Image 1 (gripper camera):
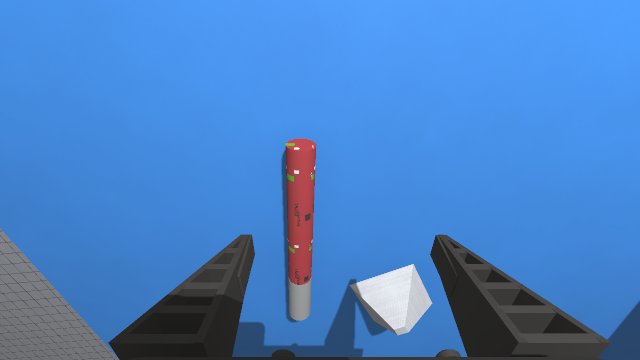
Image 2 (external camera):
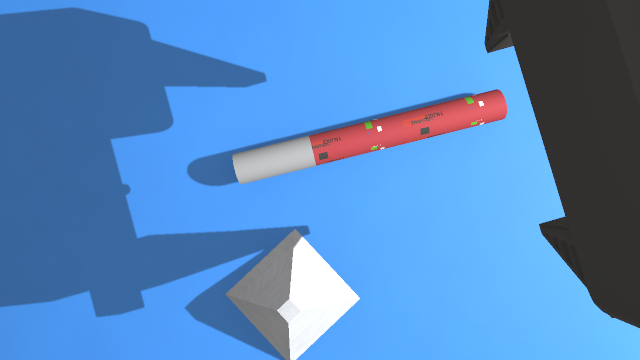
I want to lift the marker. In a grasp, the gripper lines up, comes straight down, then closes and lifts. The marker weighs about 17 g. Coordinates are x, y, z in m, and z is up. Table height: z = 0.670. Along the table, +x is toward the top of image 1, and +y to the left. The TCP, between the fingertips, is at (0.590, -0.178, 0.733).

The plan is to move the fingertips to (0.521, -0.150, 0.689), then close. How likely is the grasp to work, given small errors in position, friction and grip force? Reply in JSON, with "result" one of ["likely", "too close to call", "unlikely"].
{"result": "unlikely"}

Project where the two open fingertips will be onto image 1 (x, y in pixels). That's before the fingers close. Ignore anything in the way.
(236, 275) and (345, 275)
